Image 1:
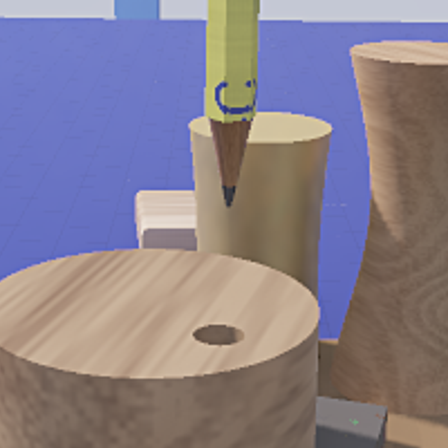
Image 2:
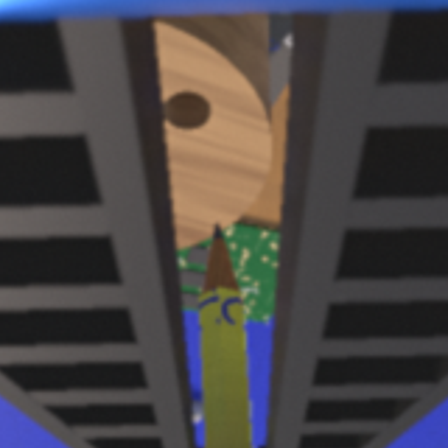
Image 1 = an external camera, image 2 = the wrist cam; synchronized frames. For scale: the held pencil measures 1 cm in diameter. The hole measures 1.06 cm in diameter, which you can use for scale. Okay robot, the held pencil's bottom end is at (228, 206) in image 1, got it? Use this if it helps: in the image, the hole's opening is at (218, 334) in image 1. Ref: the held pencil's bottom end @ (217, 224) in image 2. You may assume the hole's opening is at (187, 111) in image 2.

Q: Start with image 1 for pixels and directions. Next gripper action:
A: Move the held pencil 1.5 mm left and 6.0 mm to the far side. Then slide it straight in.
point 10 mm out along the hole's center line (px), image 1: (219, 288)
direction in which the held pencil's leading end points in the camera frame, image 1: [-0.01, 0.97, 0.24]
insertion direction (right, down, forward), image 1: [-0.01, 0.98, 0.21]
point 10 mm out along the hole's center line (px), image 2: (187, 150)
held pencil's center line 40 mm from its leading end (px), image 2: (226, 403)
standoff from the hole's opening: 28.8 mm
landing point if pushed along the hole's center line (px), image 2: (215, 108)
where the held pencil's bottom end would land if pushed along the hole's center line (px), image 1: (226, 347)
